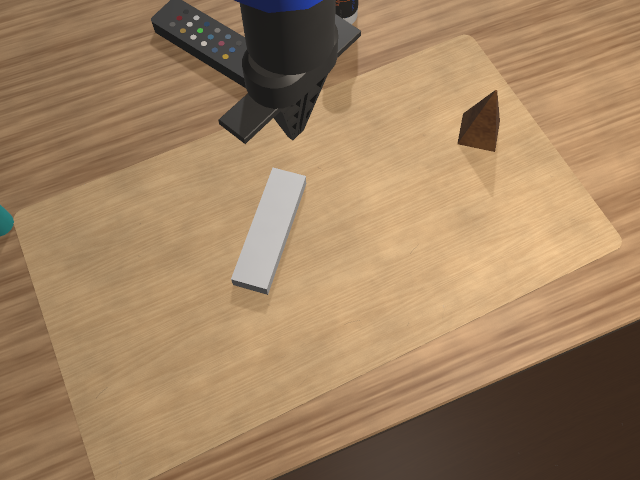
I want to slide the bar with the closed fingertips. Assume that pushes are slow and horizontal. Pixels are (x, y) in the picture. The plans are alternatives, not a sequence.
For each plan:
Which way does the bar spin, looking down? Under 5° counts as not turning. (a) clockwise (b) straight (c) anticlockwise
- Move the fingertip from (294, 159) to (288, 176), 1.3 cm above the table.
b
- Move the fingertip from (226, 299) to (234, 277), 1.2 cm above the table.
b
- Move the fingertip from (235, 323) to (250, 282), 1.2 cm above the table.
b
